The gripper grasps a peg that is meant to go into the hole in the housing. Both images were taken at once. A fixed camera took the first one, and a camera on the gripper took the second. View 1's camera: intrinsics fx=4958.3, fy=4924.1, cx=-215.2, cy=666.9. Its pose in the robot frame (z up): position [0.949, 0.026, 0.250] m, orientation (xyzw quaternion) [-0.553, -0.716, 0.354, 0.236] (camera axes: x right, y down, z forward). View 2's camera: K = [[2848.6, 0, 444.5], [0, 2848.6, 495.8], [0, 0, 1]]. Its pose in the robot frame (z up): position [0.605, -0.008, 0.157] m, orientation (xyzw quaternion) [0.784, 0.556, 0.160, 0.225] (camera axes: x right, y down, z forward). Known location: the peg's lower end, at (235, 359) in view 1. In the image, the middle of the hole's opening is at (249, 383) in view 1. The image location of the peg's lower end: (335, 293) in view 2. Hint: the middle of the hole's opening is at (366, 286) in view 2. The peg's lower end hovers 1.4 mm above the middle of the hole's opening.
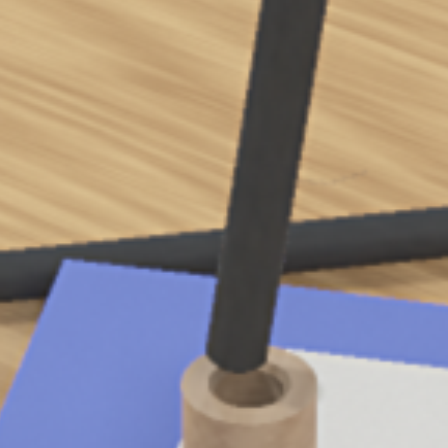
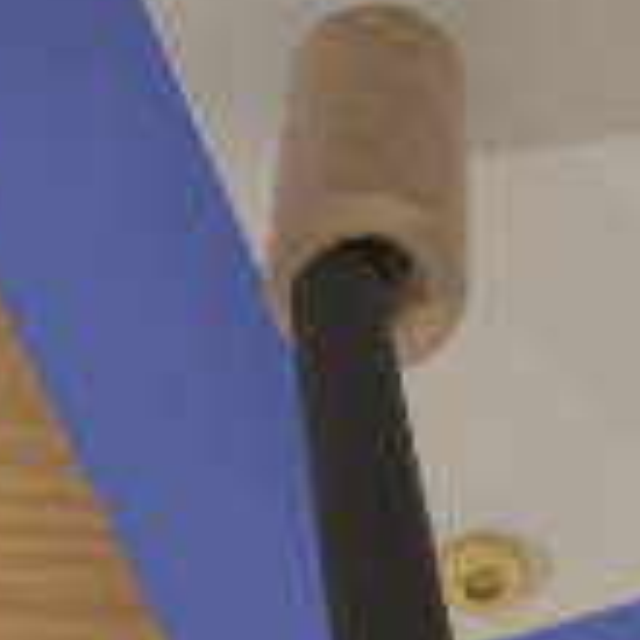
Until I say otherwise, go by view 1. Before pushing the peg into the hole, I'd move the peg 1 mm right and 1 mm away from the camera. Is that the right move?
No. That move goes the wrong way. Tilt the peg's back end 7° left, pivoting on its leading end. Move the peg 1 mm right and 1 mm towards the camera. Then slide it straight in.
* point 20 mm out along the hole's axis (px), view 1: (251, 154)
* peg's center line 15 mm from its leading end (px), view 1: (263, 186)
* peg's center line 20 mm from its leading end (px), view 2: (365, 480)
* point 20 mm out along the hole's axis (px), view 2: (355, 508)
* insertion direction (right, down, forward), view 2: [0.00, -0.53, 0.85]
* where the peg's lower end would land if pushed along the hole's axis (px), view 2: (336, 279)
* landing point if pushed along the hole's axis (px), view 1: (235, 374)
